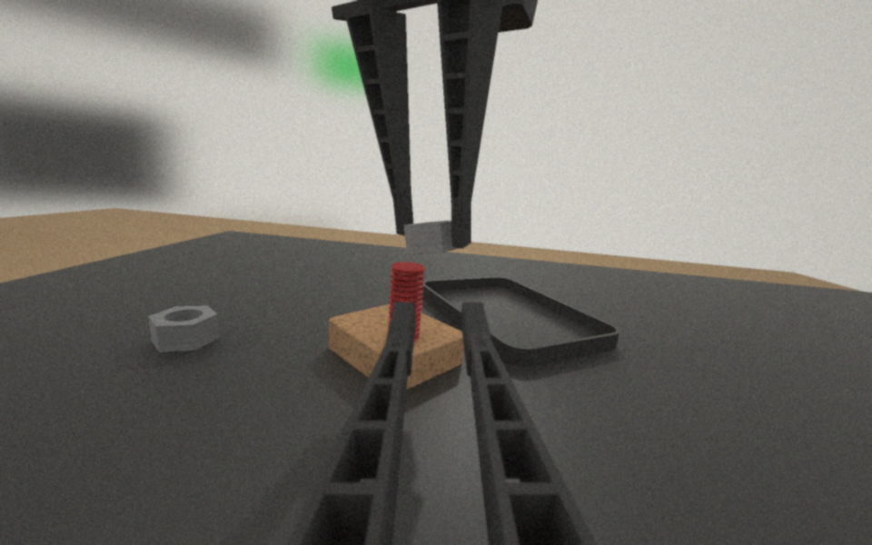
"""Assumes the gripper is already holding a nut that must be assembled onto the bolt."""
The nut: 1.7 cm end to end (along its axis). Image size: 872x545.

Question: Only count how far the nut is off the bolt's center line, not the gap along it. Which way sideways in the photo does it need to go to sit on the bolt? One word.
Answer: left
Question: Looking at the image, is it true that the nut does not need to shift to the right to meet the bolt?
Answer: Yes
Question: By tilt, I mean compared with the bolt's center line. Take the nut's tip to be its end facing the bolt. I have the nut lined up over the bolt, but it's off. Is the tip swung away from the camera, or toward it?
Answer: Toward the camera.
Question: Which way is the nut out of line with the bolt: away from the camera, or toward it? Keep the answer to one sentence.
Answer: It is out of line away from the camera.
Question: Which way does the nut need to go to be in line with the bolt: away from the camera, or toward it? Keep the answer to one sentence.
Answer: It needs to go toward the camera.
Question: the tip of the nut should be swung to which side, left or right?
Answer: left
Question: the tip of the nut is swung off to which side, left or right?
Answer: right
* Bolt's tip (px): (408, 265)
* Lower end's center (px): (434, 249)
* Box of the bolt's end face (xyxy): [392, 261, 424, 269]
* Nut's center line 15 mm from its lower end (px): (432, 225)
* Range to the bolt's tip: 20.6 cm
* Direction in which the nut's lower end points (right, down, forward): [0.10, 0.98, 0.17]
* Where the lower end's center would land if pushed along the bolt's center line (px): (433, 259)
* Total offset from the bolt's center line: 25 mm
